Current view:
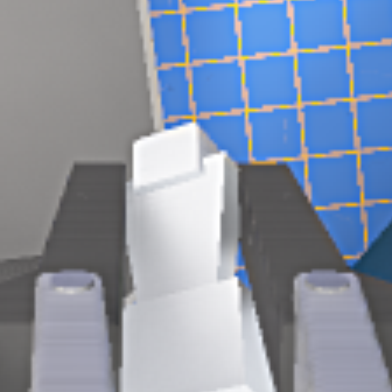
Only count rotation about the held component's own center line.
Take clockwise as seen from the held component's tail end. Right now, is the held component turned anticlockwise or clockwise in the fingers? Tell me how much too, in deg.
Anticlockwise, 29°
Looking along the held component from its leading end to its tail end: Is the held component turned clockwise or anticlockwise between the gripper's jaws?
Clockwise
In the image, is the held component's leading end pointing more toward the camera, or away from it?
Away
